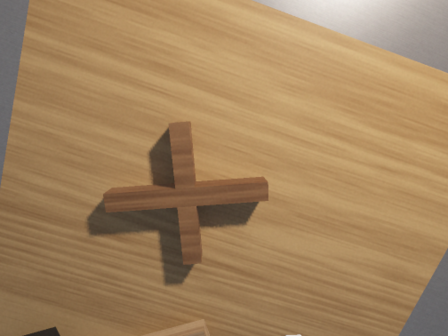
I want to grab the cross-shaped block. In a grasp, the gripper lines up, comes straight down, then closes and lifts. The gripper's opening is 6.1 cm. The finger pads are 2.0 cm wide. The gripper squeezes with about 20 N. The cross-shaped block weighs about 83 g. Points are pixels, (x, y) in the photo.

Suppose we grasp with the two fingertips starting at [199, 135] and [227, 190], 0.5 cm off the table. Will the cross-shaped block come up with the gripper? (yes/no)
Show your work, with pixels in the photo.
Way in: a finger hits the cross-shaped block at [188, 139].
Answer: no
